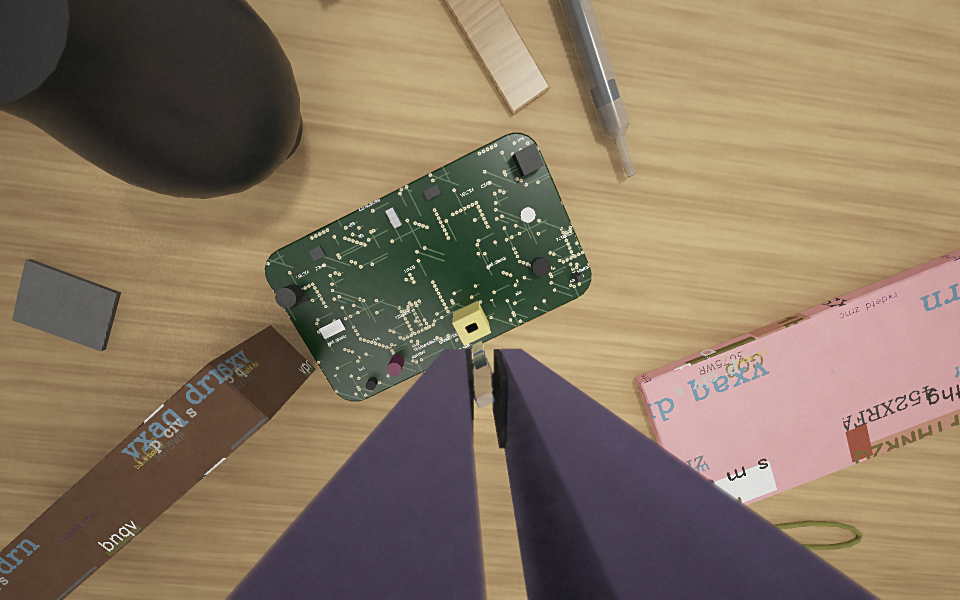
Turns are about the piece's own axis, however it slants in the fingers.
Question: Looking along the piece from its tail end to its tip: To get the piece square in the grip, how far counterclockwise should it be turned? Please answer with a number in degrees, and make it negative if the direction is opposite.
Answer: -26.6
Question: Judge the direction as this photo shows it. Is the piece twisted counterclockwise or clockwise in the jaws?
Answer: counterclockwise
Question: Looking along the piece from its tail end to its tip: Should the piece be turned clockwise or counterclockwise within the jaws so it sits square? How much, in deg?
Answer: 26.6° clockwise
